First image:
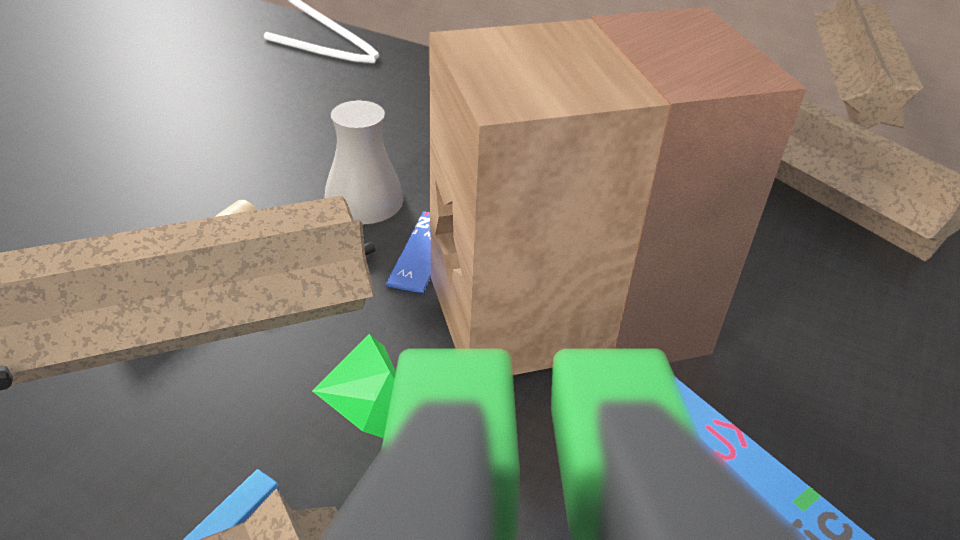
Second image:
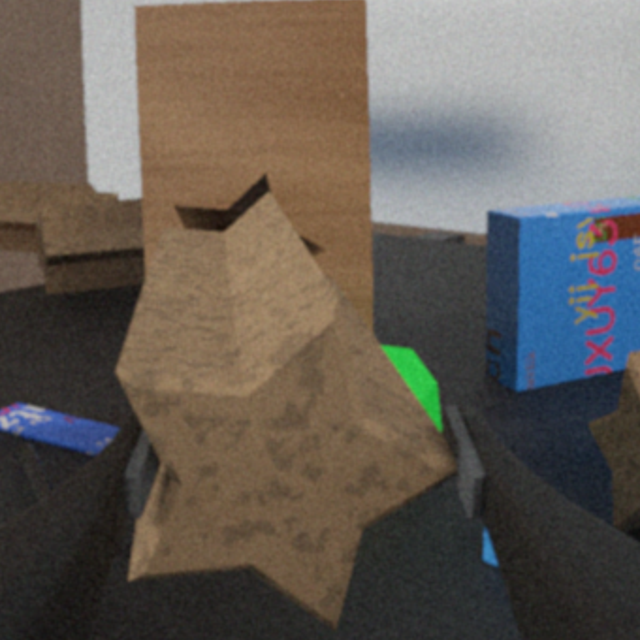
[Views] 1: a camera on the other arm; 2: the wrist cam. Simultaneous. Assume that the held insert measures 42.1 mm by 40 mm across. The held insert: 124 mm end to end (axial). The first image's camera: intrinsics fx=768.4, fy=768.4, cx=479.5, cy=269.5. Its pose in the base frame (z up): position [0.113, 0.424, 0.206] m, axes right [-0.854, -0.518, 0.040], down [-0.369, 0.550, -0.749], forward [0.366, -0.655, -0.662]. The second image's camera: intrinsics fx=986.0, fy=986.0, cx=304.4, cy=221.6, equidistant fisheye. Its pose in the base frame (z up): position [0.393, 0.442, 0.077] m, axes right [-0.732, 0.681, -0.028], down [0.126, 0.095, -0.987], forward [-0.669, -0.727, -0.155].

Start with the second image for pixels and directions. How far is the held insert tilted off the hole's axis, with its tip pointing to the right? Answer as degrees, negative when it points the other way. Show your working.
Tip at [240, 280]
50 mm back along its center line: [249, 330]
If it were straight, that would be at [223, 338]
The difference has a component of 26.3 px to the right
At about 5.39 px/mm, that's 26.3 / 5.39 = 4.9 mm
Its rear end leans asin(4.9 / 50) = 6° that way, so its tip points to the left
Answer: -6
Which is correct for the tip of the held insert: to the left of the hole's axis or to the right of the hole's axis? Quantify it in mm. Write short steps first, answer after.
Tip at [240, 280], hole at [243, 252]
Gap along the axis ≈ 32.2 mm
Pushed straight in, it lands at [248, 254]
Its miss has a component of 5.4 px to the right
Scale that way ≈ 3.74 px/mm
Offset = 5.4 / 3.74 = 1.4 mm
Answer: Right, 1.4 mm
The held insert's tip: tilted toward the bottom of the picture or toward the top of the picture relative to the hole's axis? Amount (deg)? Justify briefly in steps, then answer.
Tip at [240, 280]
50 mm back along its center line: [249, 330]
If it were straight, that would be at [223, 338]
The difference has a component of 7.4 px toward the top of the picture
At about 5.2 px/mm, that's 7.4 / 5.2 = 1.4 mm
Its rear end leans asin(1.4 / 50) = 2° that way, so its tip points toward the bottom of the picture
Answer: Down, 2°
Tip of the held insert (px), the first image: [359, 253]
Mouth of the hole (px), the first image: [446, 236]
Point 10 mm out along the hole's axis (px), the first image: [419, 240]
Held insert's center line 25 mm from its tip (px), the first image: [288, 267]
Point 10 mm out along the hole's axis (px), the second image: [240, 259]
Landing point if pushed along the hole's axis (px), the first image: [447, 240]
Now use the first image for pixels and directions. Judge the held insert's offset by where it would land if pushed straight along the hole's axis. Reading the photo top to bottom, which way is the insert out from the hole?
Toward the bottom
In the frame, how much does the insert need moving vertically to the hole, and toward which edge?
1.5 mm, toward the top edge
